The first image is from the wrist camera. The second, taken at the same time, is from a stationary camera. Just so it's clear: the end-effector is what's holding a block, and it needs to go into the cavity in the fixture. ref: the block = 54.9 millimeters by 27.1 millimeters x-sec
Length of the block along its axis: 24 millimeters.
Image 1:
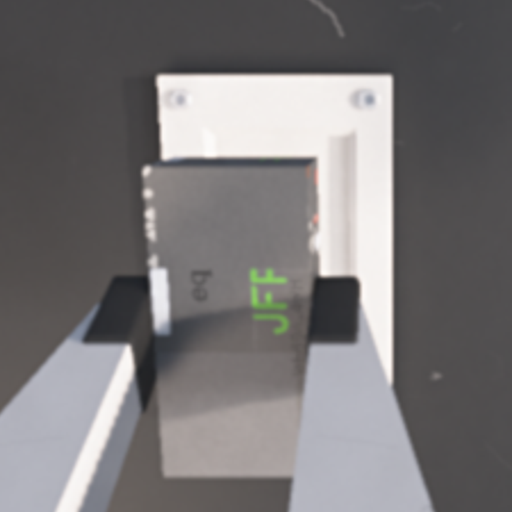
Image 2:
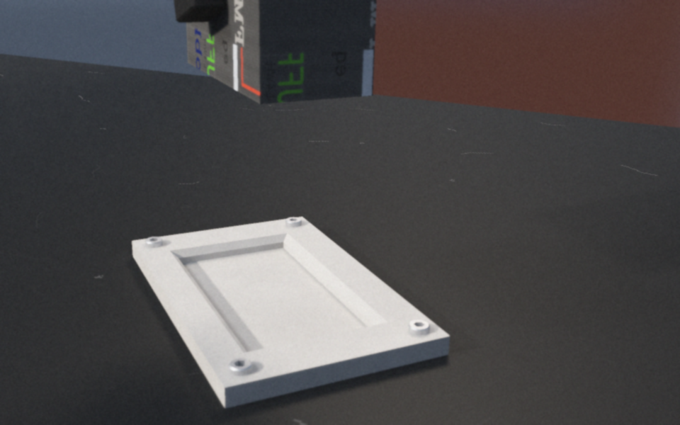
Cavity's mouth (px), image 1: (283, 257)
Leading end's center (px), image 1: (252, 297)
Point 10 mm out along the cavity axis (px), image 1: (279, 265)
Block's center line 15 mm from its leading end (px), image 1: (240, 315)
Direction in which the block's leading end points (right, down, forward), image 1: [0.00, -0.26, 0.97]
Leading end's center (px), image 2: (272, 77)
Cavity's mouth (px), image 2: (268, 283)
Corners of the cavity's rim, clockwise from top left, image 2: (178, 252), (283, 236), (376, 320), (248, 347)
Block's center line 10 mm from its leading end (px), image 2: (271, 36)
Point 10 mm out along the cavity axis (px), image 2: (268, 249)
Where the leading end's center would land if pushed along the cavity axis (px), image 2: (272, 287)
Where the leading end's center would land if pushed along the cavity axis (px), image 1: (283, 246)
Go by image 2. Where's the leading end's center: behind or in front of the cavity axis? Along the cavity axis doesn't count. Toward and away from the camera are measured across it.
In front
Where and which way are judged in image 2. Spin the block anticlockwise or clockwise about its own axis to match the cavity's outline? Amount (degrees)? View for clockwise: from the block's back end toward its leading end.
0.0 degrees
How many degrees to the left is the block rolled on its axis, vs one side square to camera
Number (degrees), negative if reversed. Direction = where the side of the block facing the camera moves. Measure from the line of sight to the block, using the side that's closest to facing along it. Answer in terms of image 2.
-21.4
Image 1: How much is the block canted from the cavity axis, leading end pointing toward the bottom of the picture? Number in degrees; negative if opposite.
0.0
